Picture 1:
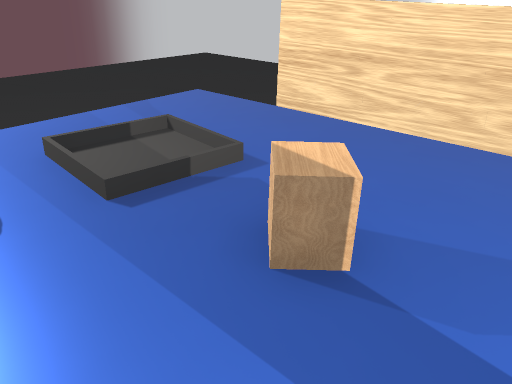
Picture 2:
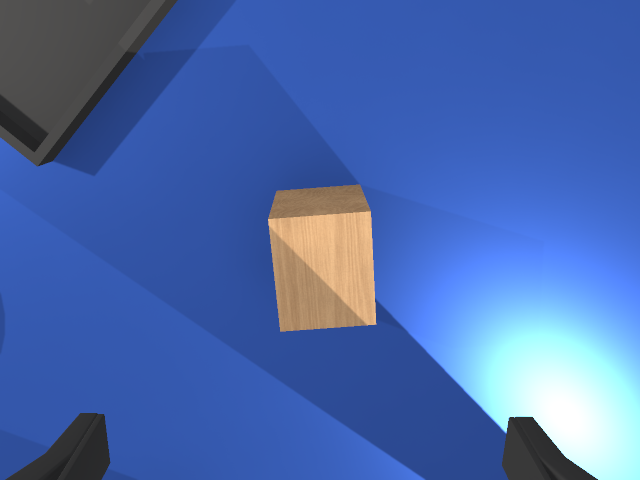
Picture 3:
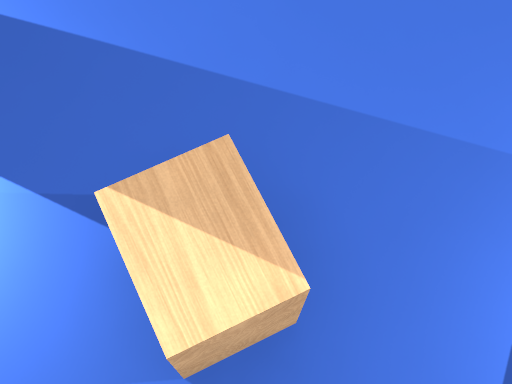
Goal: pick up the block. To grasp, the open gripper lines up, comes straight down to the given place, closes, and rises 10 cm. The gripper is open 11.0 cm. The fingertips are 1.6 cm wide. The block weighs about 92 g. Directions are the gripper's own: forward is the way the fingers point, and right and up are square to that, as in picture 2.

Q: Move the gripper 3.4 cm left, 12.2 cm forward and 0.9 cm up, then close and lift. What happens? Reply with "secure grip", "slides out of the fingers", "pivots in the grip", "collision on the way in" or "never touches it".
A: collision on the way in

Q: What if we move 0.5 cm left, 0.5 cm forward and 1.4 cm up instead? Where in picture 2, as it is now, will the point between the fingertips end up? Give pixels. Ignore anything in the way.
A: (290, 384)
